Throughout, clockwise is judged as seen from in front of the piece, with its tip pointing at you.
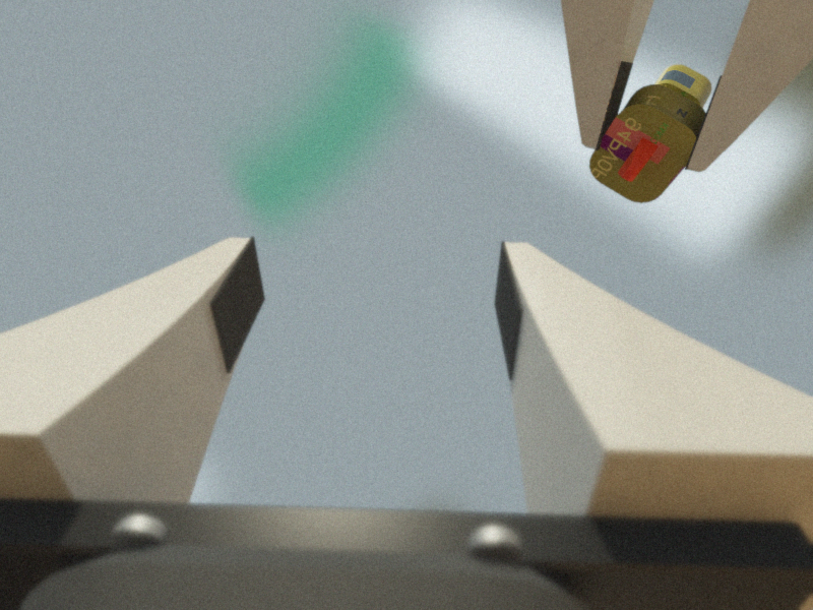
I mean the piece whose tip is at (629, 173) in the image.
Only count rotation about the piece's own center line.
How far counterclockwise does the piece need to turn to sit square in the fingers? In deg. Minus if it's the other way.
20
